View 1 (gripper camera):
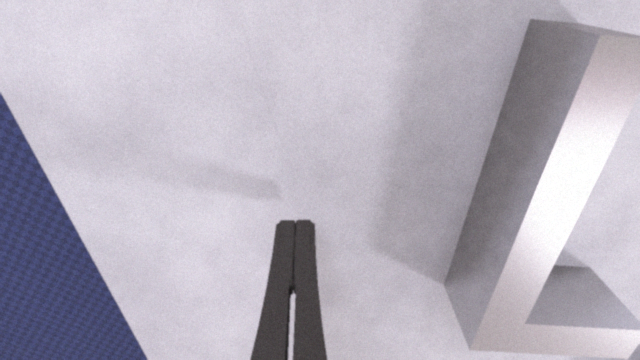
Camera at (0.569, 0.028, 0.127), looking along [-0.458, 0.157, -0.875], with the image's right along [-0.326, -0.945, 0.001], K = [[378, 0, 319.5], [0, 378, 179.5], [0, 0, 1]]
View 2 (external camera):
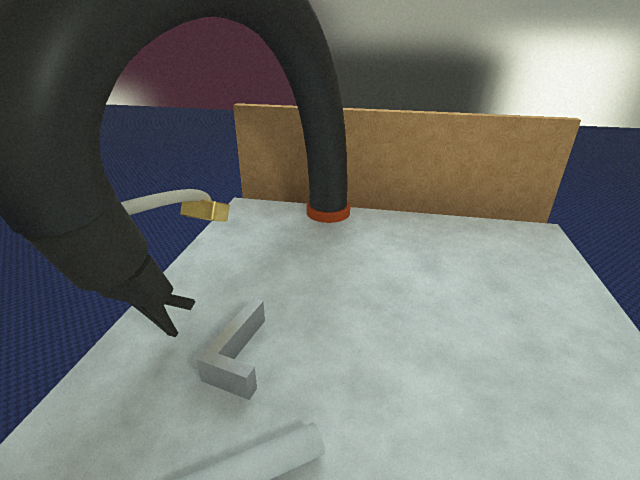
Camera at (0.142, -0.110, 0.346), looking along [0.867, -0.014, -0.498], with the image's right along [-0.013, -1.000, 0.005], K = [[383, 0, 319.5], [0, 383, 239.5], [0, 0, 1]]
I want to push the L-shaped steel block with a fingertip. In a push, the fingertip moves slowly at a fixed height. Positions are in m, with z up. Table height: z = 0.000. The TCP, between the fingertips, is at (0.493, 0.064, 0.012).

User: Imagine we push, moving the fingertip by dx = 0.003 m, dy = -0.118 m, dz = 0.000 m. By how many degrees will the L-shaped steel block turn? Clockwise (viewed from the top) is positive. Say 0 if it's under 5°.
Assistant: 39
